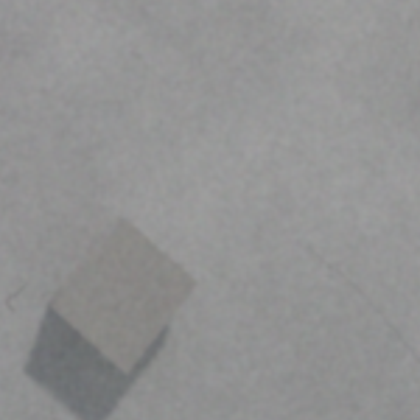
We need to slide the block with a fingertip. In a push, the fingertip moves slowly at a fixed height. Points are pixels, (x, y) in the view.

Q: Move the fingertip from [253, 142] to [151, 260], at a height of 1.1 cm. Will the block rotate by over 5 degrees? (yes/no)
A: no
